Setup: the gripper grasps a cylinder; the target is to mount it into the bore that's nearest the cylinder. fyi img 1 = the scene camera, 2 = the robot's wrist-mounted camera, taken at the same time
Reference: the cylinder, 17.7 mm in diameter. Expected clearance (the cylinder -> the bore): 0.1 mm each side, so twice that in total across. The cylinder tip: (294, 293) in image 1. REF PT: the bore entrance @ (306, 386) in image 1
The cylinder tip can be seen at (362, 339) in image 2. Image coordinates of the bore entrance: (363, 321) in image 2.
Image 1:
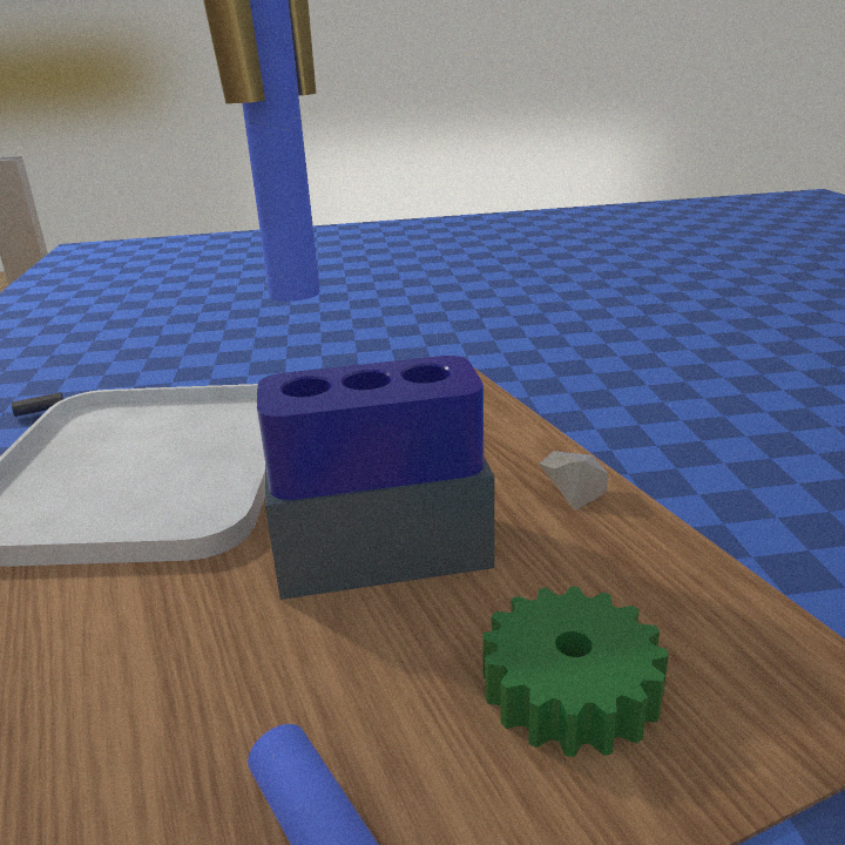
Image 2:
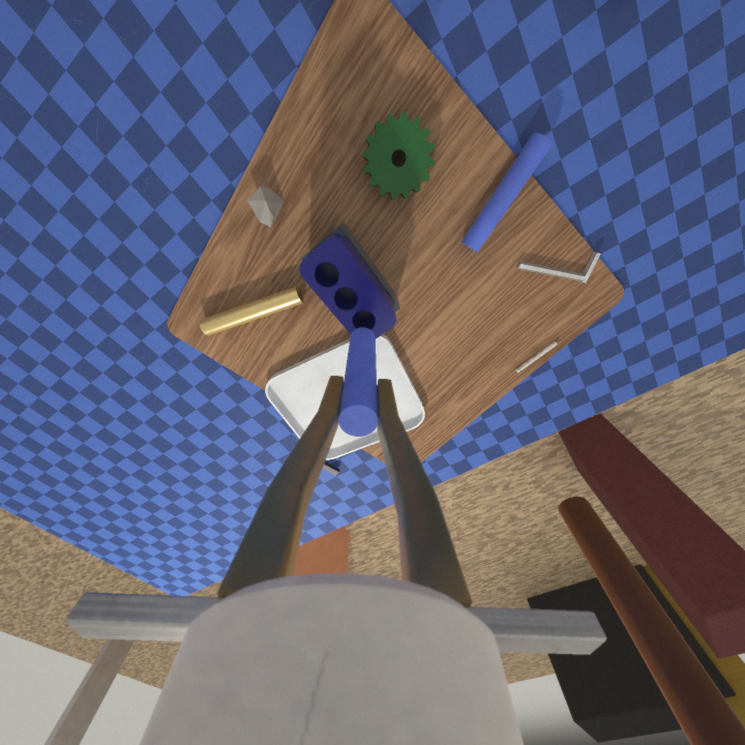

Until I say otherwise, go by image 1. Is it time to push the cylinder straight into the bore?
Yes. It's lined up and straight, so guide it straight in.
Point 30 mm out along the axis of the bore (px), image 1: (296, 308)
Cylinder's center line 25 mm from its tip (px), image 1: (285, 221)
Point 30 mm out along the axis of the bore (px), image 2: (362, 336)
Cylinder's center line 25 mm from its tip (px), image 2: (361, 355)
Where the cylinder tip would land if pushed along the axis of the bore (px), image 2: (363, 321)
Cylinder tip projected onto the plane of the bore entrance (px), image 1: (306, 386)
